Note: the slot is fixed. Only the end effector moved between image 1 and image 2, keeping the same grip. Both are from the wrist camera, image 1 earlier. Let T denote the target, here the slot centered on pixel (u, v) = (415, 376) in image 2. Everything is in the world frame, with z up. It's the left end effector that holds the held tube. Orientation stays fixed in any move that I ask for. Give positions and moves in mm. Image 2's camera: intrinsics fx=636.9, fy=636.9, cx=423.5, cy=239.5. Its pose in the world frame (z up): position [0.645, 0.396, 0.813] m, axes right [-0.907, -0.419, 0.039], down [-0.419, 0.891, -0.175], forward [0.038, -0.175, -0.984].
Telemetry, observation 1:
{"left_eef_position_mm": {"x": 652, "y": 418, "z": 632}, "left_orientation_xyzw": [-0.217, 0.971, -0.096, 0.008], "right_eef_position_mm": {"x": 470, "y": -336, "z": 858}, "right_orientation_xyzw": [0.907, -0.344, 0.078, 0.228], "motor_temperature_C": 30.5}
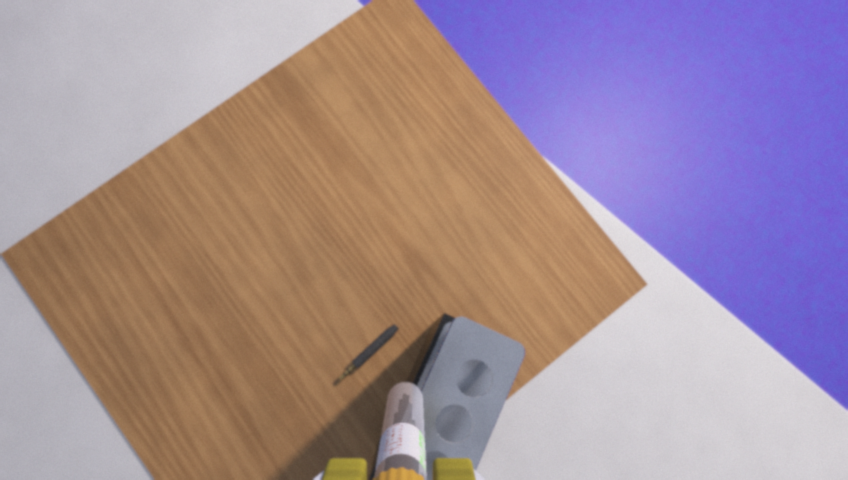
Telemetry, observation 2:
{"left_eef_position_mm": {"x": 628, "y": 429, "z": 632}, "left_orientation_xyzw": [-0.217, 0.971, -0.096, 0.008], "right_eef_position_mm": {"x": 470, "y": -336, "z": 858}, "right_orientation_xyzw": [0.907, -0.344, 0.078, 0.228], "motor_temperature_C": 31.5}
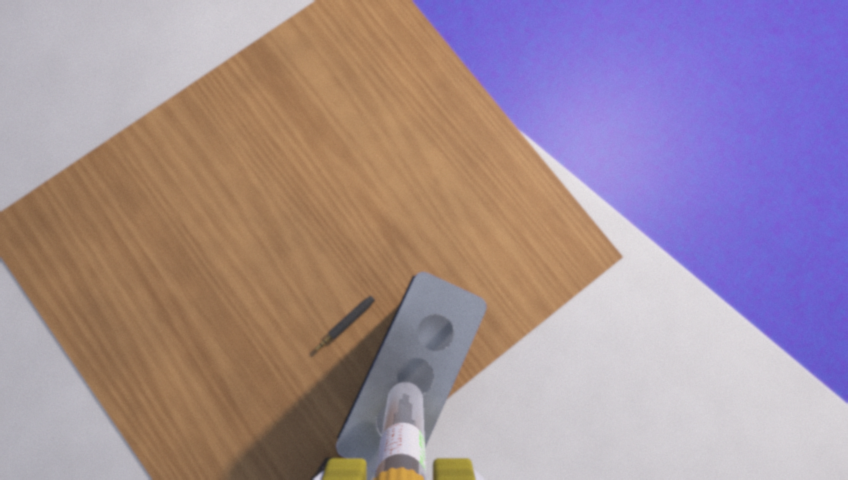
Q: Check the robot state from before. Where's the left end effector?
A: {"x": 628, "y": 429, "z": 632}
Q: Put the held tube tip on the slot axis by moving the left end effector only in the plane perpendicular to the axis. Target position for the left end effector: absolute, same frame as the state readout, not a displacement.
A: {"x": 627, "y": 419, "z": 632}
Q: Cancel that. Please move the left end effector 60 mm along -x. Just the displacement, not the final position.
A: {"x": -60, "y": 0, "z": 0}
